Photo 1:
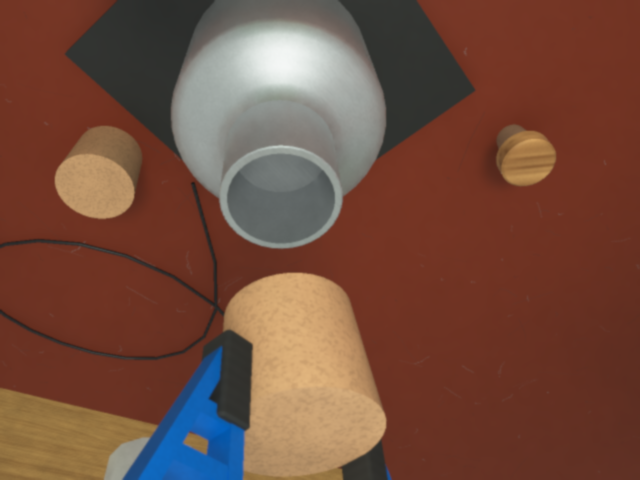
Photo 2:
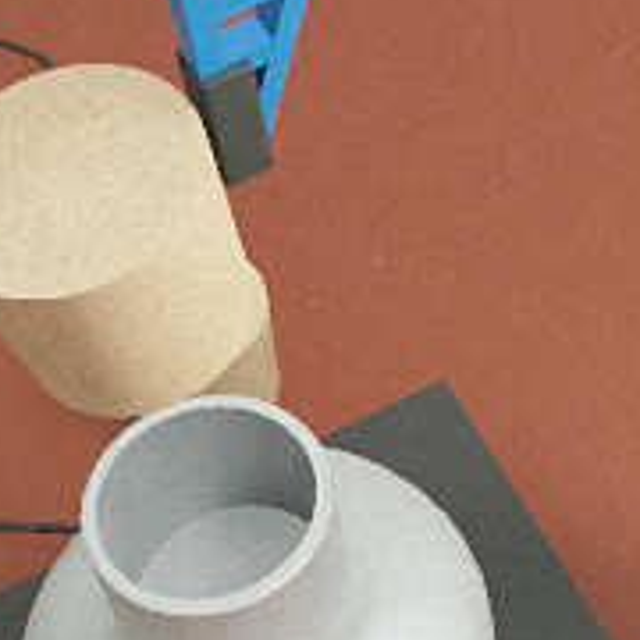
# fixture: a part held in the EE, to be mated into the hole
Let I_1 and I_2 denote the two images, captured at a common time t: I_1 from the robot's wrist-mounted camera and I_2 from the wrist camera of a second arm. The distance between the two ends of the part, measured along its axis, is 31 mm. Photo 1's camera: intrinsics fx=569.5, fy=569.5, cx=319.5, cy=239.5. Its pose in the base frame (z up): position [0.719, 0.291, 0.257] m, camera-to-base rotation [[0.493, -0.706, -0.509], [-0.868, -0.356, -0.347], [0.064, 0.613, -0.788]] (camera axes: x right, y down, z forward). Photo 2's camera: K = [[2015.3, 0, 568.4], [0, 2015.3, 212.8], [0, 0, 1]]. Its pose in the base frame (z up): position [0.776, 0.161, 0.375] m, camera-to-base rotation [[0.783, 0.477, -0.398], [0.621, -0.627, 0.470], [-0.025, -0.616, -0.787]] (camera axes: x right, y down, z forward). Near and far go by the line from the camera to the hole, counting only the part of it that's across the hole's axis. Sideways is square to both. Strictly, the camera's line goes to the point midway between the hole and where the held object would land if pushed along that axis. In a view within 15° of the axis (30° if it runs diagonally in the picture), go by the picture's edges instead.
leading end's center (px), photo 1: (288, 317)
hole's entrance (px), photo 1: (281, 201)
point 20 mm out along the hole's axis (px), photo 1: (282, 240)
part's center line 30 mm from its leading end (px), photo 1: (301, 431)
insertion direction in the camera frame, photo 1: [-0.06, -0.61, 0.79]
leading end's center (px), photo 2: (139, 314)
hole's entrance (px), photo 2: (206, 499)
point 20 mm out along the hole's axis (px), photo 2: (183, 429)
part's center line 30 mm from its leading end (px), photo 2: (67, 181)
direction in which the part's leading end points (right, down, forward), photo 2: [0.11, 0.57, 0.81]
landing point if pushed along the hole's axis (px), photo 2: (203, 506)
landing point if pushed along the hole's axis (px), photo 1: (285, 201)
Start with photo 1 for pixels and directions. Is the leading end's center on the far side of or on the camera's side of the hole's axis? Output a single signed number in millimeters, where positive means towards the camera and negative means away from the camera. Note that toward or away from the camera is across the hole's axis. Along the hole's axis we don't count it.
-0.1
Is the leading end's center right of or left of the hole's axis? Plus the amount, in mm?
right, 1.2 mm
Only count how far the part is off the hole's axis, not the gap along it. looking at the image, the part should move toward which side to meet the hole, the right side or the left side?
the left side
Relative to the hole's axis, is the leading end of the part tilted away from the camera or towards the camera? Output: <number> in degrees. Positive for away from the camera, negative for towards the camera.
-4
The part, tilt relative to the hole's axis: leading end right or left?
left
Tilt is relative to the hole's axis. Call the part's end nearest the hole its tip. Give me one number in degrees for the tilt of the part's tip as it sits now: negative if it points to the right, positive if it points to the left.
+4°
